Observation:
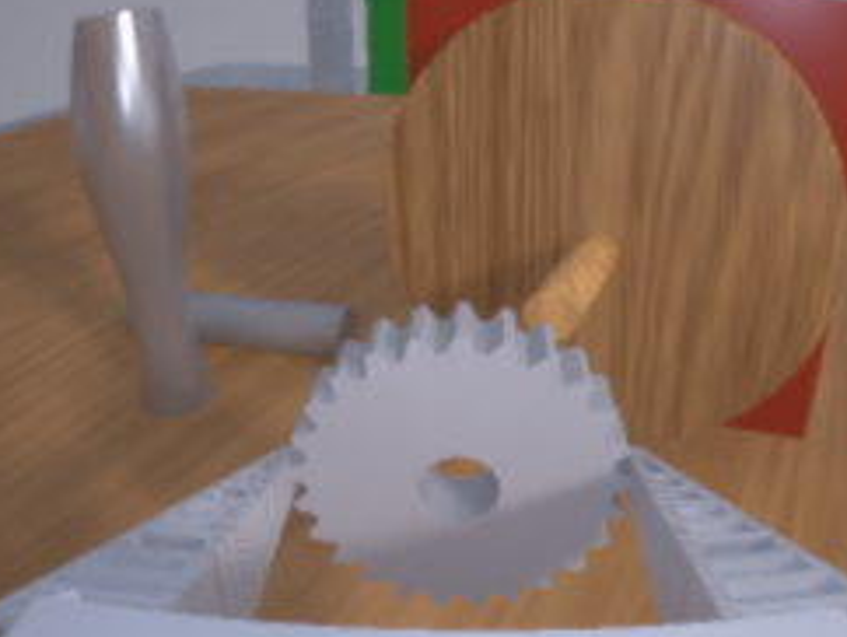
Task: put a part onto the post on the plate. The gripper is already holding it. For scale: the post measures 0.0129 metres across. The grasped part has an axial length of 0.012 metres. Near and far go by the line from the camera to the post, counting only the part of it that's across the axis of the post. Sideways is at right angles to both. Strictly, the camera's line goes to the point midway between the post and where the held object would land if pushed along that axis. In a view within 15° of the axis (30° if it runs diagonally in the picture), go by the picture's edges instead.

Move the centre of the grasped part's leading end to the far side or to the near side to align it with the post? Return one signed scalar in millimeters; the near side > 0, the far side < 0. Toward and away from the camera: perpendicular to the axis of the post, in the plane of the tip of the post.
1.0
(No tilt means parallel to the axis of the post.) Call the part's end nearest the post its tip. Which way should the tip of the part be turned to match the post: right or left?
Right
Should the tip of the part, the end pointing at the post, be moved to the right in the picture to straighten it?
Yes
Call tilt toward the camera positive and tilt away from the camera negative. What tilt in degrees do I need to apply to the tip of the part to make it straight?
+12°
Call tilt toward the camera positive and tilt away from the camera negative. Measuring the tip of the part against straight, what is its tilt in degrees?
-12°
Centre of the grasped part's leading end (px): [461, 449]
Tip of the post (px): [552, 315]
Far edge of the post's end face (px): [539, 334]
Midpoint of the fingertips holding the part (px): [461, 459]
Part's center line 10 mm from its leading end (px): [459, 483]
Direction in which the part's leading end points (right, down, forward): [0.00, -0.39, 0.92]
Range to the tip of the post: 18.3 cm
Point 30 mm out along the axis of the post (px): [508, 377]
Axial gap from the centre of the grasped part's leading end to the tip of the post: 54.5 mm
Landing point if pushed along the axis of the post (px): [551, 319]
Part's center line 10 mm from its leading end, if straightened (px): [437, 481]
